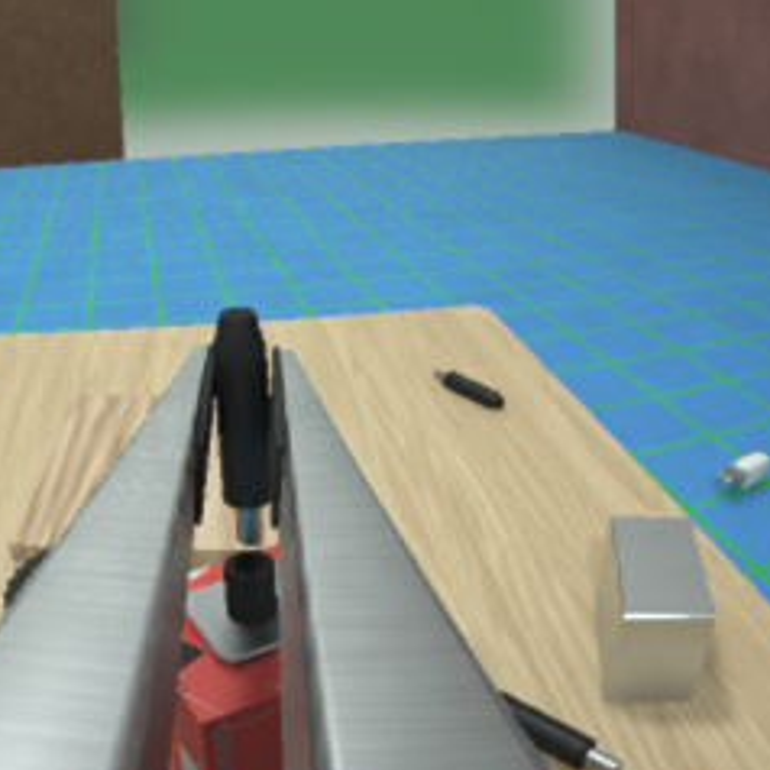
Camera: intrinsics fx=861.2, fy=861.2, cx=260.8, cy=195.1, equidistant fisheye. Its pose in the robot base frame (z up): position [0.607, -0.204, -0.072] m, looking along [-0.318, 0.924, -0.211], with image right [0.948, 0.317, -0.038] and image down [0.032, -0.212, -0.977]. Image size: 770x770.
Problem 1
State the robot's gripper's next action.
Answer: Shift the gripped plug 1 mm left and 5 mm toward the camera. Then slide it straight in.

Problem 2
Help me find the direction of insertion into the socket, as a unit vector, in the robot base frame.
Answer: [0.00, 0.00, -1.00]

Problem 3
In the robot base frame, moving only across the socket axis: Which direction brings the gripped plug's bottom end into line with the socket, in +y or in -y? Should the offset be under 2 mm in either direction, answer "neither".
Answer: -y

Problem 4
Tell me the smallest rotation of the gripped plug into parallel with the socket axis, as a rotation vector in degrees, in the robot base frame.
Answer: [0, 0, 0]

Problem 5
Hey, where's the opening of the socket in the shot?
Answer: [249, 564]

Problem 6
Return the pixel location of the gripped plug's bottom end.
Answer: [250, 541]

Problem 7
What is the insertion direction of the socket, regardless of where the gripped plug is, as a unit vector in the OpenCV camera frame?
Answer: [0.04, 0.98, 0.21]

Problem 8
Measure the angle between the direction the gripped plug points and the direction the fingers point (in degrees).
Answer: 91°

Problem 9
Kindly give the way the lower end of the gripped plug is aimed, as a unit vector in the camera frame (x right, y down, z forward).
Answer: [0.04, 0.98, 0.21]

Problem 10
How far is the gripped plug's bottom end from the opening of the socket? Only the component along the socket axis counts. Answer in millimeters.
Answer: 2 mm

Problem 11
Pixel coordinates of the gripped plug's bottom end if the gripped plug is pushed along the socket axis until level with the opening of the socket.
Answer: [251, 548]
